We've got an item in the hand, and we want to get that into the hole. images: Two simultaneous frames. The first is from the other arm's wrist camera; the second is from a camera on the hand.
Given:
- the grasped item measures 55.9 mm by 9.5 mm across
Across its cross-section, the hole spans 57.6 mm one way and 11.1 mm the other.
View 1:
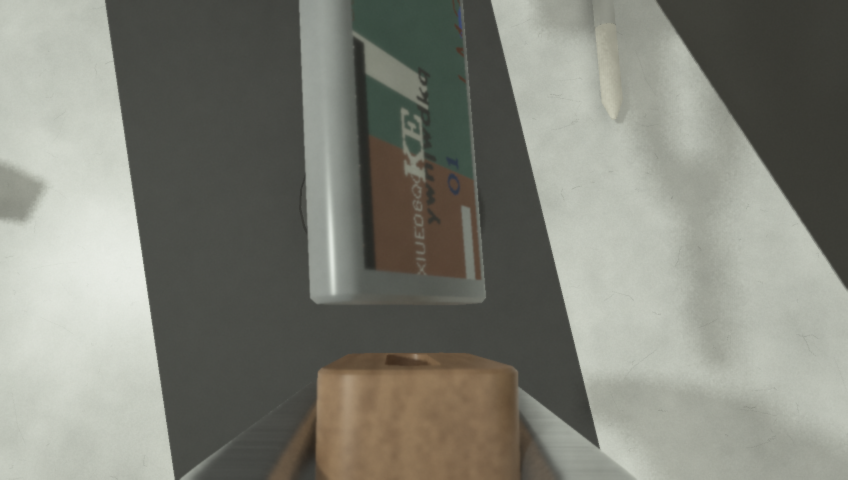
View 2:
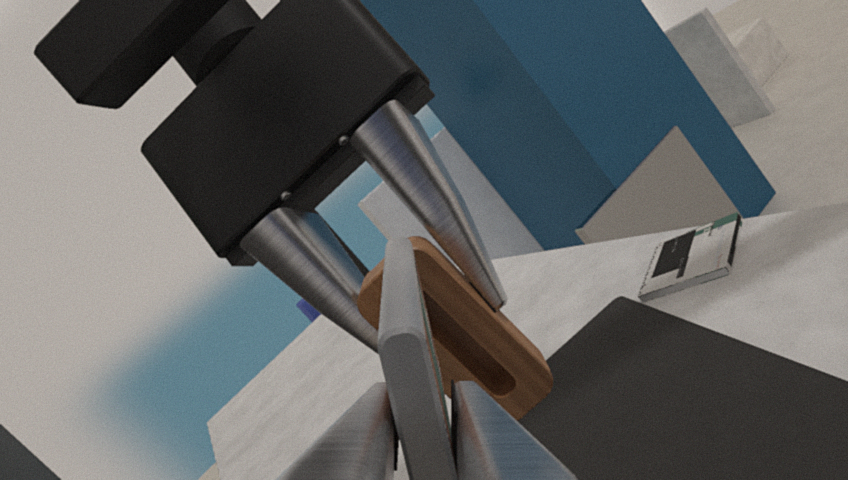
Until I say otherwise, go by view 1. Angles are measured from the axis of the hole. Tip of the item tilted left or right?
Right
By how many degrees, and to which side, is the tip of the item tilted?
4° to the right
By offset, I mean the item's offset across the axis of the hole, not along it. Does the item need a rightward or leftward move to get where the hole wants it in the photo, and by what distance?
Leftward, 0.9 mm
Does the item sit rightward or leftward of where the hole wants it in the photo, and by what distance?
Rightward, 0.9 mm
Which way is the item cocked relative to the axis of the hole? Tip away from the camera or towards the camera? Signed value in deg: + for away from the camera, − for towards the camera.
0
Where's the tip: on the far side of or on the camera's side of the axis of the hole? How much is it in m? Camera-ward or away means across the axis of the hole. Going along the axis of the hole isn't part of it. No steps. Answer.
camera's side, 0.0247 m
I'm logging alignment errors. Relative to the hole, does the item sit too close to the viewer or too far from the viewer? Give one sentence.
It sits too close to the viewer.
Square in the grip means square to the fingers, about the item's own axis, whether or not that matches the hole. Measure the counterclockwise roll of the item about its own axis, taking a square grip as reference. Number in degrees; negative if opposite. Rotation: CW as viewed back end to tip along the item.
12
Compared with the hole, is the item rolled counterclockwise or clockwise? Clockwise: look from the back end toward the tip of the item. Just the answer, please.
clockwise
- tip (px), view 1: (413, 303)
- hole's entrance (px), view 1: (409, 358)
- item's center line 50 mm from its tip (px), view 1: (399, 64)
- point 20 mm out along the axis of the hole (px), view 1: (409, 274)
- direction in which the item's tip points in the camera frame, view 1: [0.06, 0.99, -0.14]
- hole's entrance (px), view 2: (459, 344)
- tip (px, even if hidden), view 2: (413, 311)
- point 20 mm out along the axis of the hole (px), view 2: (463, 367)
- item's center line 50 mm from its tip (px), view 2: (419, 366)
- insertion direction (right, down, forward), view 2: [-0.01, -0.23, 0.97]
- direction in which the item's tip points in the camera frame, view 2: [-0.05, -0.19, 0.98]
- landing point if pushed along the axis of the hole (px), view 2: (414, 301)
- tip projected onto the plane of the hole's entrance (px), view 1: (413, 364)
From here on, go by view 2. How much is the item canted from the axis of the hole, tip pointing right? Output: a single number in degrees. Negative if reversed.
-3
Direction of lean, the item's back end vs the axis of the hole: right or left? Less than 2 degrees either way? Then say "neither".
right
